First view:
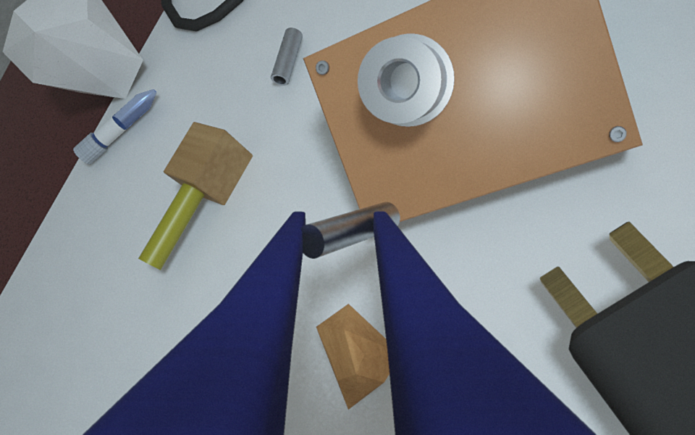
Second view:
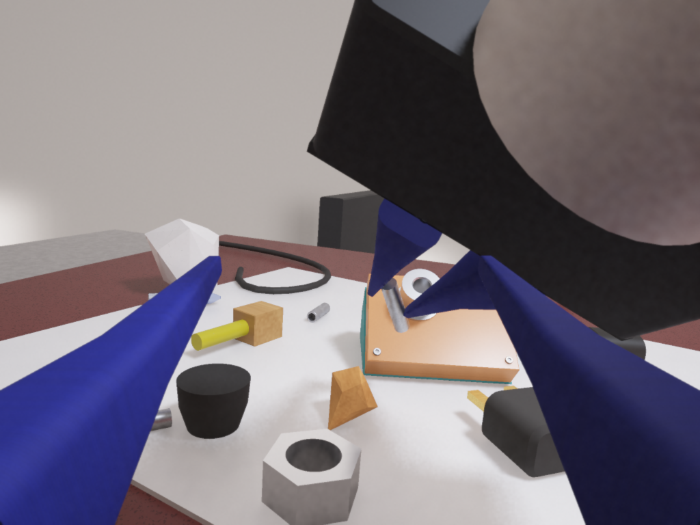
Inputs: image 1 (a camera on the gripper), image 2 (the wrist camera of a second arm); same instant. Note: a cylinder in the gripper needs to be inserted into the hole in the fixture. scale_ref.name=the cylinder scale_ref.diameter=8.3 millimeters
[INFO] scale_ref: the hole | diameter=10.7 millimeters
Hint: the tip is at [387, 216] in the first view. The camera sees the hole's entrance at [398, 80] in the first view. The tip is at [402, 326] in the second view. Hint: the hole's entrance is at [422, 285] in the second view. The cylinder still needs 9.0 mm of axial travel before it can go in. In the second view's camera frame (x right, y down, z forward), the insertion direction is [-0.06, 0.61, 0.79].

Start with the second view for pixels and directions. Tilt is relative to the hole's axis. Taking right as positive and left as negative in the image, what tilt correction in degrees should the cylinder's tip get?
-21°

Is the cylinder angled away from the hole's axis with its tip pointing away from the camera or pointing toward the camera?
toward

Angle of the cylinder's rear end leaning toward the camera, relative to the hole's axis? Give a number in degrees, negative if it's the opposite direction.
-3

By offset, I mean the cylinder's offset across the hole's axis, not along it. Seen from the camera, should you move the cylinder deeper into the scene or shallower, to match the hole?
Deeper

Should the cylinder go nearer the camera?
No

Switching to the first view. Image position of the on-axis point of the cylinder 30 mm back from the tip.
[319, 238]

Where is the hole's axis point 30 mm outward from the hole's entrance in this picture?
[374, 80]

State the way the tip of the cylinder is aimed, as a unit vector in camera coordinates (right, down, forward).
[0.61, -0.18, 0.77]

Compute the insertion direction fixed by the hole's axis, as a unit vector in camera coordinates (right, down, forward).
[0.28, -0.23, 0.93]

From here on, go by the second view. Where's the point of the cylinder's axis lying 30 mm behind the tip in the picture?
[389, 288]

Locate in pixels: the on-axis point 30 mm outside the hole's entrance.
[432, 252]

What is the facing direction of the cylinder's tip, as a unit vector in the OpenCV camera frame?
[0.27, 0.71, 0.66]

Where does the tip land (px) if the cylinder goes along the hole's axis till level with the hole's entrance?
[399, 335]

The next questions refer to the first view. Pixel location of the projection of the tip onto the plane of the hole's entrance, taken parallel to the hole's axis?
[393, 209]
